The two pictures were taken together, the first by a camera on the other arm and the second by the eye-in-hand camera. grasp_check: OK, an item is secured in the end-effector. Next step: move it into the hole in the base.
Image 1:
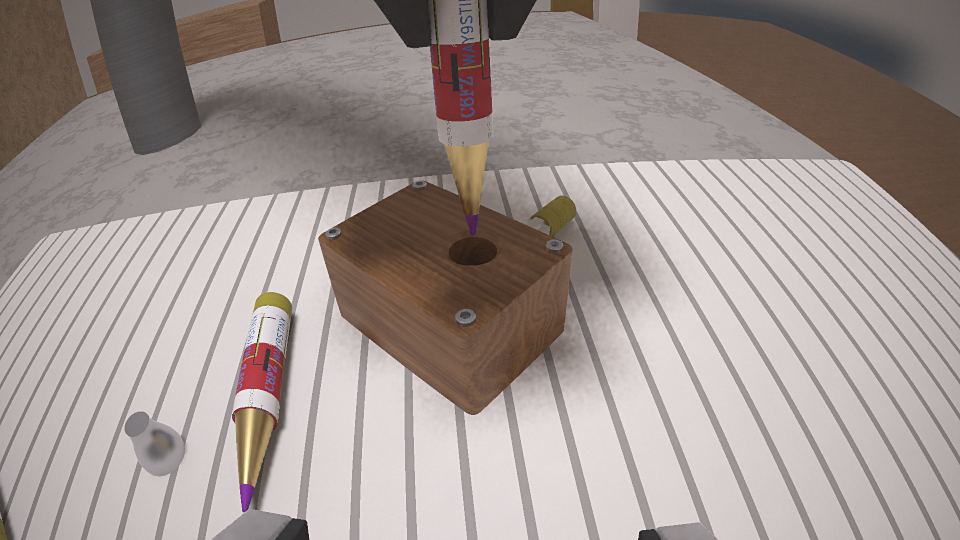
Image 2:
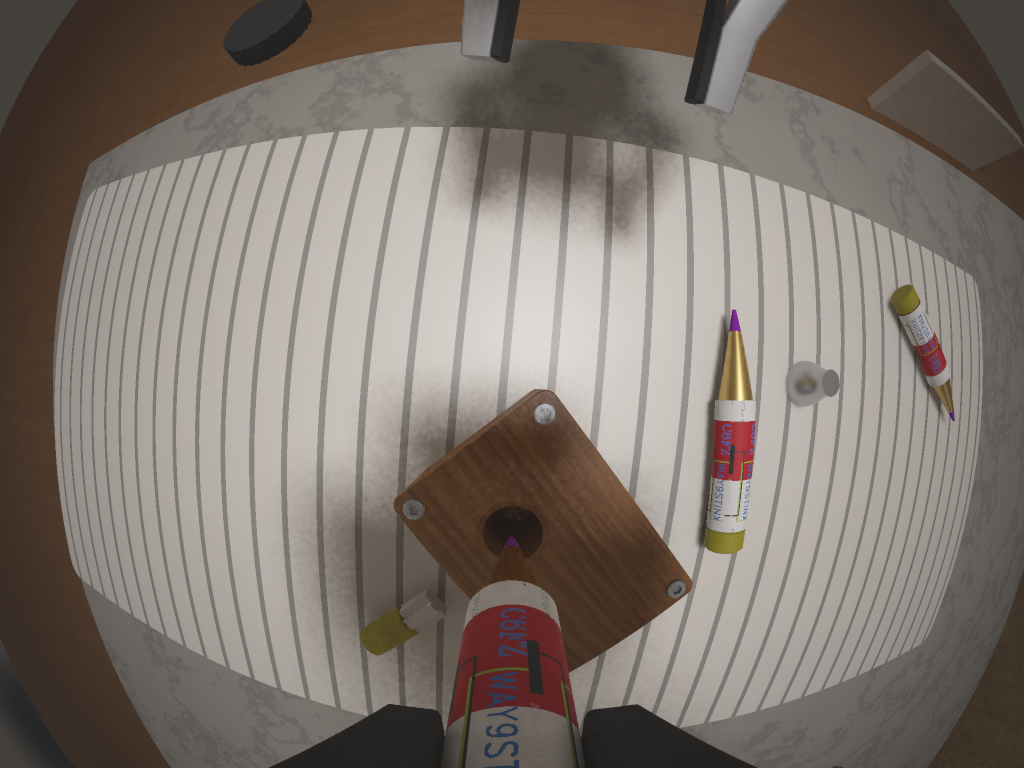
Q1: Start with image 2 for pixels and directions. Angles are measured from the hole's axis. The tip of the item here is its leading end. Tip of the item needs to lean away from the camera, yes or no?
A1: Yes

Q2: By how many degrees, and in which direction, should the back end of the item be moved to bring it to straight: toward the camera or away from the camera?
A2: 4°, toward the camera

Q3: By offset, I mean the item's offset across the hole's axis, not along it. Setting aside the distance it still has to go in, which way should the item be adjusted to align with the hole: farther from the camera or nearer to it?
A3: Farther

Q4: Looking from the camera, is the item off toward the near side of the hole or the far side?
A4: Near side
